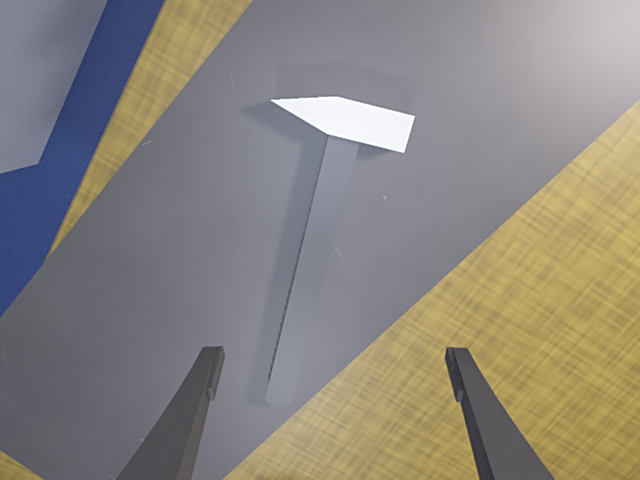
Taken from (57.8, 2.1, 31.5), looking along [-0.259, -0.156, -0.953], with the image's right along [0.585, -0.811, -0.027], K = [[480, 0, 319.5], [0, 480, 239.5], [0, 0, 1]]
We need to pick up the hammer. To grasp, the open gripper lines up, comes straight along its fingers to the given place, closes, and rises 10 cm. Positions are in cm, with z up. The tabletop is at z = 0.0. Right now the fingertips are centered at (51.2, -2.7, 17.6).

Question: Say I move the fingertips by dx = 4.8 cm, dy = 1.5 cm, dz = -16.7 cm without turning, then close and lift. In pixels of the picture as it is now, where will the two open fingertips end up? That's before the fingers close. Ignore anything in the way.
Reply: (302, 145) and (417, 144)

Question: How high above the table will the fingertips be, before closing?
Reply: 0.9 cm

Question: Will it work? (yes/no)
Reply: yes

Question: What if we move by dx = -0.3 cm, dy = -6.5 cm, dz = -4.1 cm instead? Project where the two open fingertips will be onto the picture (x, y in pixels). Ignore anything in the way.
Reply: (367, 386) and (535, 387)

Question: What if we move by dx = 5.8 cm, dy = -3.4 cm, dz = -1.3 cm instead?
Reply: (411, 261) and (630, 261)

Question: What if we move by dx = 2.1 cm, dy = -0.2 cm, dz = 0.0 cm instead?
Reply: (264, 307) and (493, 307)

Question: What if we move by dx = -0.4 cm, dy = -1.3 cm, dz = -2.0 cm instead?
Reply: (259, 349) and (452, 350)

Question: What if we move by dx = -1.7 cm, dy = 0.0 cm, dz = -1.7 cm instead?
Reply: (210, 359) and (405, 360)
